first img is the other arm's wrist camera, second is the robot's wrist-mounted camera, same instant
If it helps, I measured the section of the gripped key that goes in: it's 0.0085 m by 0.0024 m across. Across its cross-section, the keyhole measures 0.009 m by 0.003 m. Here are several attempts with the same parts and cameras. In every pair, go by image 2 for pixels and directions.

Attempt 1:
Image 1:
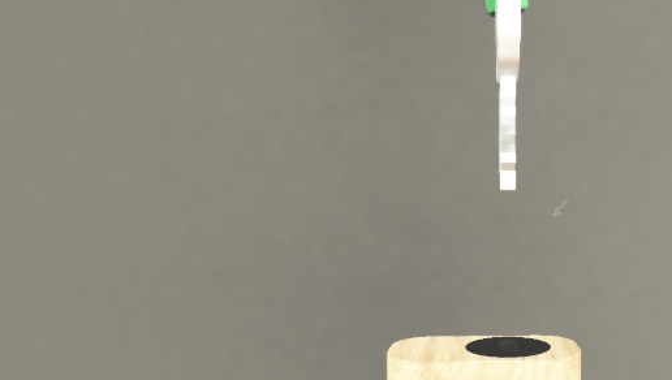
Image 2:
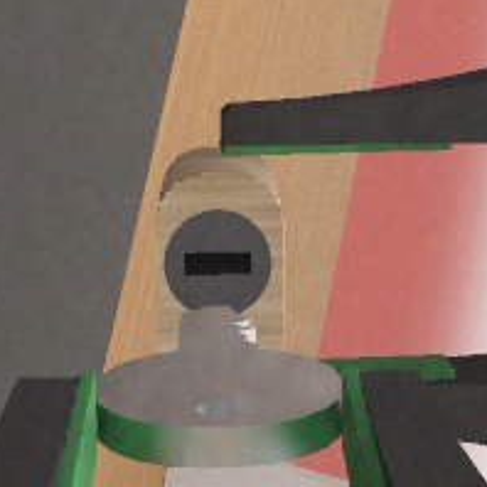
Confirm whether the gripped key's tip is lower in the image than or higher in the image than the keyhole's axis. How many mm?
0.0 mm
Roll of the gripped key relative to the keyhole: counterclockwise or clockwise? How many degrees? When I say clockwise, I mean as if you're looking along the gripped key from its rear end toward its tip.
0.0 deg
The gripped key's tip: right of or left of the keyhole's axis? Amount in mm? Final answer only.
0.0 mm
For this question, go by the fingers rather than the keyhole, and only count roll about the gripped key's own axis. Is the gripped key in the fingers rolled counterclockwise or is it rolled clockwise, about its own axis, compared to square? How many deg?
0.0 deg
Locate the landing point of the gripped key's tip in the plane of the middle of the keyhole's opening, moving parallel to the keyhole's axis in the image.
[217, 263]

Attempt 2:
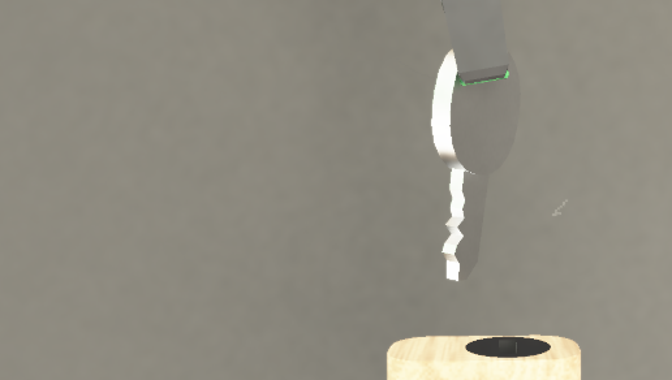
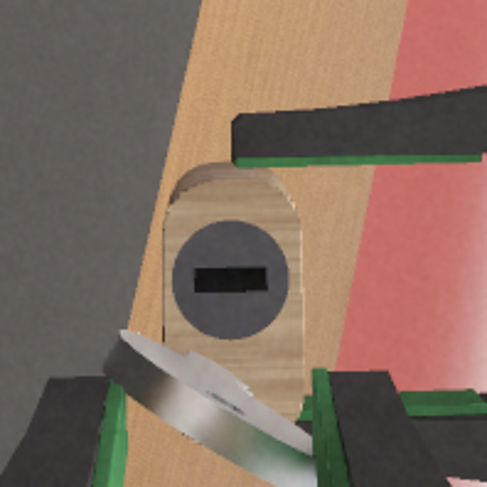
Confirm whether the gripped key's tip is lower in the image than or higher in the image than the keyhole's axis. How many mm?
lower, 8.7 mm
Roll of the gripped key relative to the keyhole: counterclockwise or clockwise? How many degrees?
clockwise, 30.7 deg
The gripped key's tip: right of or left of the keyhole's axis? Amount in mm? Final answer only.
left, 1.8 mm
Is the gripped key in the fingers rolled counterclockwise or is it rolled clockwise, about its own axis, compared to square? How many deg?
clockwise, 30.7 deg
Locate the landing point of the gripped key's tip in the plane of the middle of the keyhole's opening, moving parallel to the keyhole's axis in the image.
[215, 352]
